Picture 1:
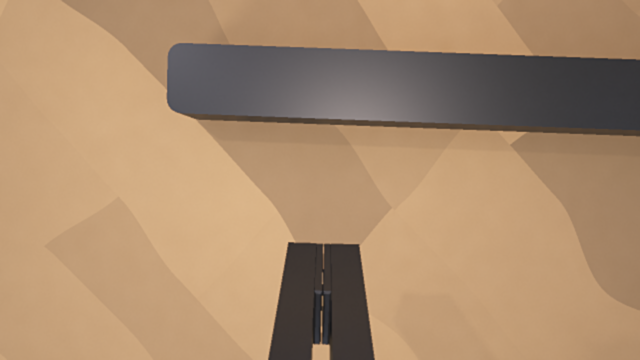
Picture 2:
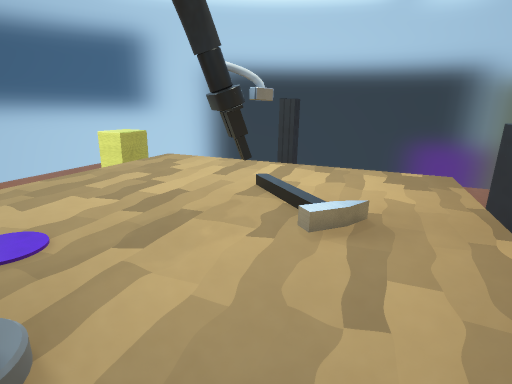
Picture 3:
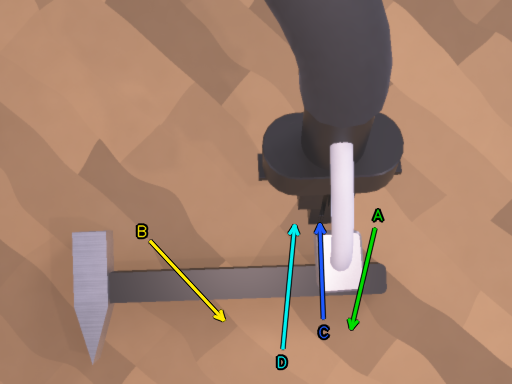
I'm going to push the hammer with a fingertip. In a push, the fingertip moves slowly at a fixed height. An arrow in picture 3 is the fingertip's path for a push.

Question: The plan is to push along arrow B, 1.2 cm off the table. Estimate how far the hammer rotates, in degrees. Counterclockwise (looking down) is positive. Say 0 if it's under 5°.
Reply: -27
